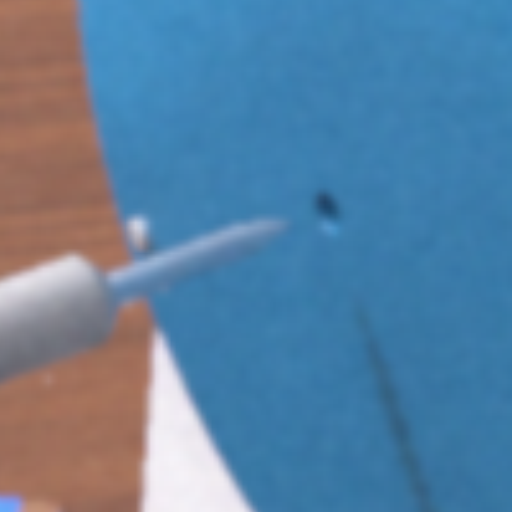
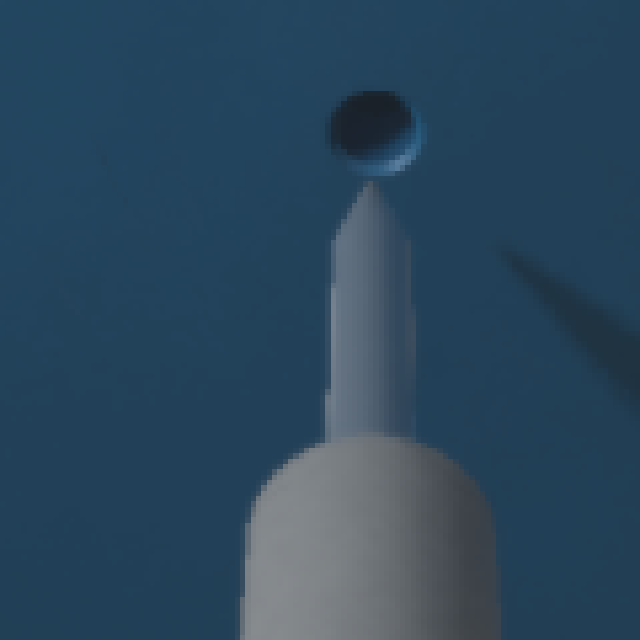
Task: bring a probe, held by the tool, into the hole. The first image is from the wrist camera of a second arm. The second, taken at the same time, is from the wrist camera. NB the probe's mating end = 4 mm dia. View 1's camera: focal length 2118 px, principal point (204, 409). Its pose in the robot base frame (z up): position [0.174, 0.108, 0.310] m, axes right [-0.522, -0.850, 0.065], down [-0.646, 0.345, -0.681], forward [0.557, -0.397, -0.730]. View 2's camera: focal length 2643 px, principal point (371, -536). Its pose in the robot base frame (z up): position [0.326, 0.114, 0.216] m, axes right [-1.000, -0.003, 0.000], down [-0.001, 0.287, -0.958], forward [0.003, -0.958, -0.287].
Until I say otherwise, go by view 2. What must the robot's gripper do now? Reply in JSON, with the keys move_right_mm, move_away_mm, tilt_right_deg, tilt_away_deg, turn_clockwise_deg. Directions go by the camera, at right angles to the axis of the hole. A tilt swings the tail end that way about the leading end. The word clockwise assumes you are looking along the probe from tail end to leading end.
{"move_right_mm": 0.2, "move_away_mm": 0.0, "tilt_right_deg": 0, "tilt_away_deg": 0, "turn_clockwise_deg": 0}
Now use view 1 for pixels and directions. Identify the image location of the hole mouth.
(327, 212)
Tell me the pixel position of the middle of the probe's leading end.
(290, 224)
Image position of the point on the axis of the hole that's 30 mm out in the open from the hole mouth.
(115, 291)
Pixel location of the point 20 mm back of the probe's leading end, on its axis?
(149, 277)
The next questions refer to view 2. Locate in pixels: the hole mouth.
(375, 132)
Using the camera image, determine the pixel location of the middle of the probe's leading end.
(371, 185)
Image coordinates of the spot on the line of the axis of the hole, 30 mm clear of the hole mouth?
(374, 485)
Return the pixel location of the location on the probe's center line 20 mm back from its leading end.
(371, 420)
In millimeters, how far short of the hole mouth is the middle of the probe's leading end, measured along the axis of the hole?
5 mm
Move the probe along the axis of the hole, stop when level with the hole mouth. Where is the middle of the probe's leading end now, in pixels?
(372, 133)
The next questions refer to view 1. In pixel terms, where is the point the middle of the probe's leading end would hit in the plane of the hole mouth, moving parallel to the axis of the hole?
(326, 211)
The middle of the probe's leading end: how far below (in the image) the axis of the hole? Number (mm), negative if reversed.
0
